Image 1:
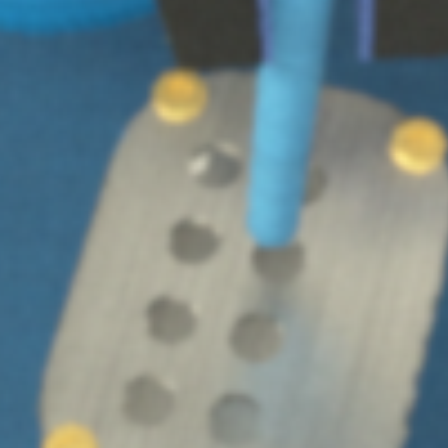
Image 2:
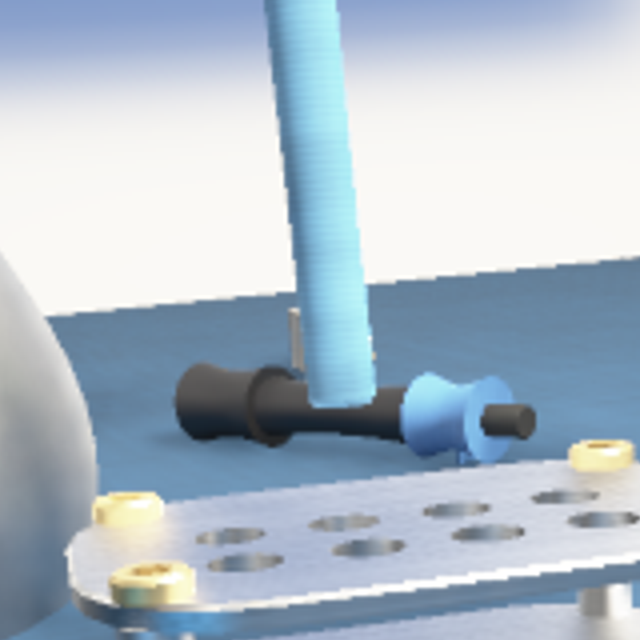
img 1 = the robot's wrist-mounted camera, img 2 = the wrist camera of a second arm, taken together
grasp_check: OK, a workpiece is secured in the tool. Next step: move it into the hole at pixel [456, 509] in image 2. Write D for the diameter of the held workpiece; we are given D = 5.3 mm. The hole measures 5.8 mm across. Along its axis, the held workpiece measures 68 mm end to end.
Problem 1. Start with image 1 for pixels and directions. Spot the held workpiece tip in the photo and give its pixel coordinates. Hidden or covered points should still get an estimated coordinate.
(272, 225)

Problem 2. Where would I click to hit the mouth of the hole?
(257, 337)

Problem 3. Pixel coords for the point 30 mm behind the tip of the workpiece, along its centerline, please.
(290, 76)

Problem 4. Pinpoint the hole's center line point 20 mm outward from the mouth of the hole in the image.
(250, 260)

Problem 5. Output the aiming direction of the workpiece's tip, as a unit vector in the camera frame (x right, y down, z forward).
[-0.07, 0.22, 0.97]

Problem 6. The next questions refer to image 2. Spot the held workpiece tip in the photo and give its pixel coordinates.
(343, 405)

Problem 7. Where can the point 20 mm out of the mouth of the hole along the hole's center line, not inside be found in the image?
(441, 255)

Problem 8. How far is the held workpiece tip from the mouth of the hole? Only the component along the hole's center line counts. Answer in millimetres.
9 mm

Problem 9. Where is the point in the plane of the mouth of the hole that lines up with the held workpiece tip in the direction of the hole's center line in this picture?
(352, 522)

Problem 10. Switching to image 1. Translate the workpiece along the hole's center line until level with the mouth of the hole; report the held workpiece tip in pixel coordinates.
(274, 263)

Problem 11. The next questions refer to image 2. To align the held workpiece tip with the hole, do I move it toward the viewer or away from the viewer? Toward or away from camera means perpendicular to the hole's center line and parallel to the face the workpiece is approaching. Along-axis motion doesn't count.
away

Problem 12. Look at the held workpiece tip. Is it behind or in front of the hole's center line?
in front

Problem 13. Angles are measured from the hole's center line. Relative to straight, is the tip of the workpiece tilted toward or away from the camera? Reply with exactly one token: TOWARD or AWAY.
TOWARD

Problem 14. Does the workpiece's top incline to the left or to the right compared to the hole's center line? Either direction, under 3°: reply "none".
none

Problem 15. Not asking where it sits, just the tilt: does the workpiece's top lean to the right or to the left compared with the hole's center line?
left

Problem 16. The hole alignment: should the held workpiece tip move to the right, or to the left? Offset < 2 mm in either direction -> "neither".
right

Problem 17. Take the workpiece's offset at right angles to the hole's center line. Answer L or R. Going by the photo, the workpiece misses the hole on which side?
L
